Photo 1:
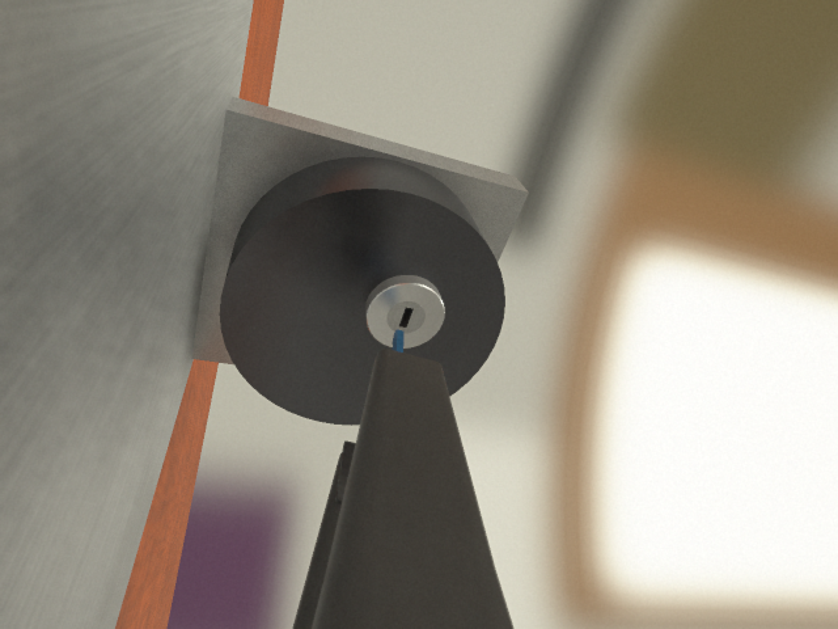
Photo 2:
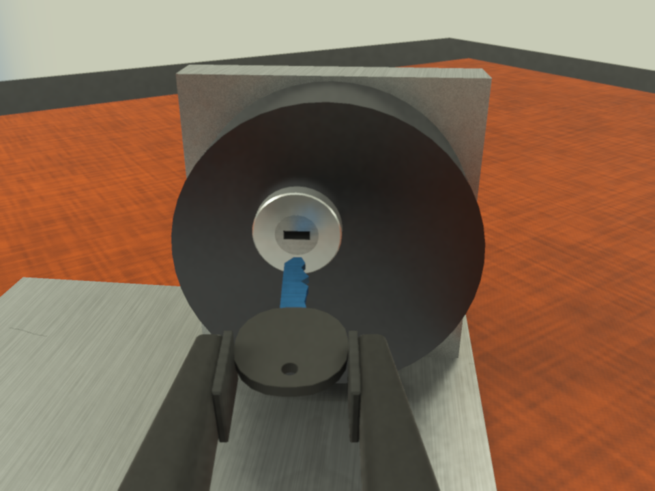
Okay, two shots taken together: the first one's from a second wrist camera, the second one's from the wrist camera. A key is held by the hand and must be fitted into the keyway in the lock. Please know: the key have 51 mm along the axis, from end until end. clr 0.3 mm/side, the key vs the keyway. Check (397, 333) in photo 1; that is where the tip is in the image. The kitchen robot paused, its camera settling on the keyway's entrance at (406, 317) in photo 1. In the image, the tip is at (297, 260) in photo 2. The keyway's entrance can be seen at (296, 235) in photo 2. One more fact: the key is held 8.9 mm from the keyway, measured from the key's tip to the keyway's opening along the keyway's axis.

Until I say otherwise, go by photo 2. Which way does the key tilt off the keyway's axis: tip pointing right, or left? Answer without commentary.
left
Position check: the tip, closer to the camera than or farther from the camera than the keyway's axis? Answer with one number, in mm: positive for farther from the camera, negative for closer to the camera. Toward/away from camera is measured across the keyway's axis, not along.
+3.5
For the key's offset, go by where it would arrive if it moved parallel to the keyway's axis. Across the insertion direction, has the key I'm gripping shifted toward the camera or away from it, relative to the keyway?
It has shifted away from the camera.
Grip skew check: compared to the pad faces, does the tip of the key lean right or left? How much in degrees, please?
0°
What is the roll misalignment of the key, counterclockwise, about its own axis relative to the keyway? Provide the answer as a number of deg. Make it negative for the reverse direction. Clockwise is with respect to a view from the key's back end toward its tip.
0
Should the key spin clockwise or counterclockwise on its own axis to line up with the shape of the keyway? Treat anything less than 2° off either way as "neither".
neither
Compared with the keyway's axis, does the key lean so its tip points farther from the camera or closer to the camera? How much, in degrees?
closer, 8°
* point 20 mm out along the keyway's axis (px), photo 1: (414, 353)
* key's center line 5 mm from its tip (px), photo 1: (397, 342)
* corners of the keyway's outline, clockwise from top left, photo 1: (405, 307), (413, 308), (406, 327), (398, 326)
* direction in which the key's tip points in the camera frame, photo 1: [0.00, -0.57, 0.82]
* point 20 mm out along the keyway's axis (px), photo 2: (289, 265)
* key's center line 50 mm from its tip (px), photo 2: (288, 388)
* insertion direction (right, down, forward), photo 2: [0.05, -0.44, 0.90]
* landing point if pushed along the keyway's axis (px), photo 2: (300, 246)
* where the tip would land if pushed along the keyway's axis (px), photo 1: (394, 318)
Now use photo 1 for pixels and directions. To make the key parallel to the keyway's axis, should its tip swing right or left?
left
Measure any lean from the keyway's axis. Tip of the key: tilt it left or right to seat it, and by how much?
Left by 9°
